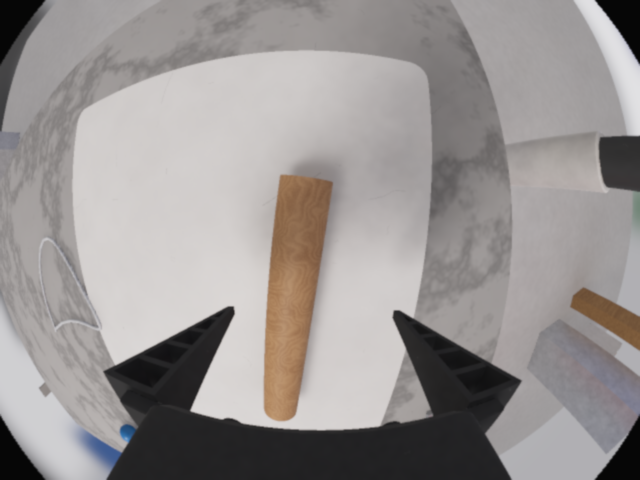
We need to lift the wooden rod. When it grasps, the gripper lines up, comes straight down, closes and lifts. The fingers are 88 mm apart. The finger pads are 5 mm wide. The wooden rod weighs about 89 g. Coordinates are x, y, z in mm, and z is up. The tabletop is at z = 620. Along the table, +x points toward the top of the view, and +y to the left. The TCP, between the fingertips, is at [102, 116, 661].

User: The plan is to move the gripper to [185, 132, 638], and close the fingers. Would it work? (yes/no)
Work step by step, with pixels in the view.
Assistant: Open fingertips: [215, 161] and [363, 161]
Their height above the table: 18 mm
Way in: clear.
Between the pads: nothing. They close 7 mm to the side of it.
Answer: no

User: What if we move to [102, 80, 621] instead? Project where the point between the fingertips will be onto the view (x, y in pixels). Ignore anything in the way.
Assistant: [366, 284]

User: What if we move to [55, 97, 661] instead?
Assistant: [345, 374]

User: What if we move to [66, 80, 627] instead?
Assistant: [363, 331]

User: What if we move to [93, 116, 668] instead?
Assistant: [313, 335]
